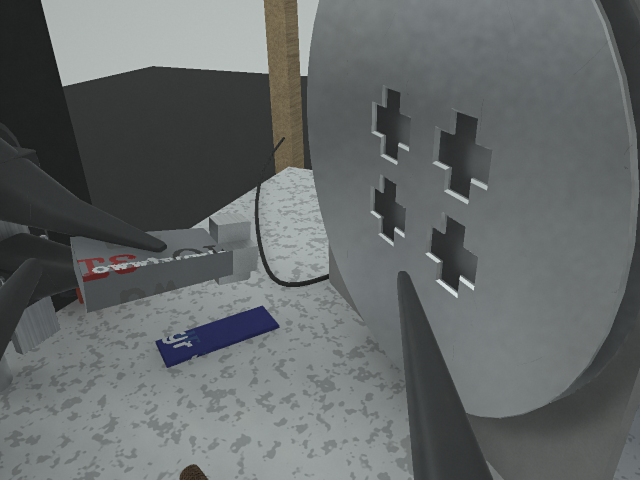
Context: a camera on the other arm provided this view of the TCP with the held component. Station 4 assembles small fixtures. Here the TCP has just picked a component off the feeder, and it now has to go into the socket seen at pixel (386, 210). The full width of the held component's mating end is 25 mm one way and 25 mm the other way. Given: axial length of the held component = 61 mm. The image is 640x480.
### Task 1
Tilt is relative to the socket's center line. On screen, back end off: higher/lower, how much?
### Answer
Higher, 3°
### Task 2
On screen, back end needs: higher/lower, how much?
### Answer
Lower, 3°
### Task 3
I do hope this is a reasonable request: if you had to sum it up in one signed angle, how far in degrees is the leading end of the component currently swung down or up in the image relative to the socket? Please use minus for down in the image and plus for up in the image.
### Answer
-3°
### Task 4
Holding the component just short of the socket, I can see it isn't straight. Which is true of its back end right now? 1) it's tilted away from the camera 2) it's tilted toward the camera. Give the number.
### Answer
2
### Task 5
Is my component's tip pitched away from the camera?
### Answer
Yes.
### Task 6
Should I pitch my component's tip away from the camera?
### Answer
No.
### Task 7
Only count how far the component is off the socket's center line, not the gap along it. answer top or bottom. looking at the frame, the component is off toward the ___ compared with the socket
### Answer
bottom
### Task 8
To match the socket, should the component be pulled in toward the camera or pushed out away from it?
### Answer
Pulled in
